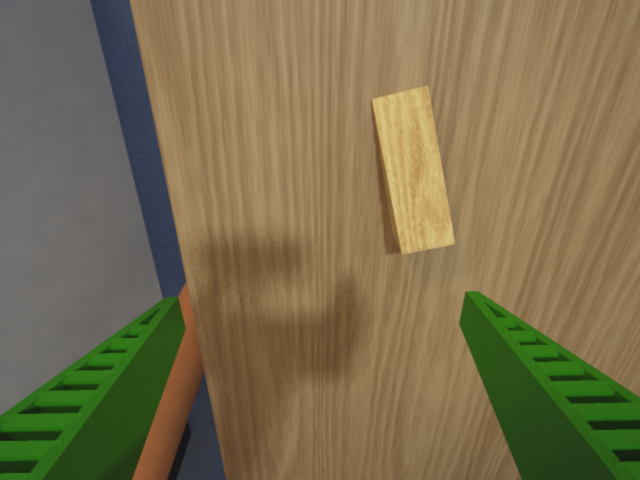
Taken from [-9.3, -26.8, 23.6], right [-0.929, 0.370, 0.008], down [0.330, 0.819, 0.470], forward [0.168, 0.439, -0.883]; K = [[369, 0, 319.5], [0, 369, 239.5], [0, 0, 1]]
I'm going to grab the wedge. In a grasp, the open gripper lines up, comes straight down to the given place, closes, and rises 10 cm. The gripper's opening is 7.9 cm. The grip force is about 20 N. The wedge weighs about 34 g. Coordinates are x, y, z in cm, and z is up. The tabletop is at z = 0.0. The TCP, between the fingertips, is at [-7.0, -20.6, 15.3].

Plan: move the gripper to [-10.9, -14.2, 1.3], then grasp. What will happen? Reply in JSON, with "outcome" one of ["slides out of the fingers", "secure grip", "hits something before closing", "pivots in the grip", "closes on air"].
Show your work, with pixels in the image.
Open fingertips: [349, 232] and [466, 229]
Their height above the table: 1.3 cm
Way in: clear.
The fingers overlap it by 2.0 cm from their tips.
Width at the pads: 3.4 cm
Once gripped, the pads press on it head-on.
Weight: about 34 g
Center of mass: [414, 189], 3.0 cm horizontally from the middle of where it's gripped
The pads can hold that.
Answer: {"outcome": "secure grip"}
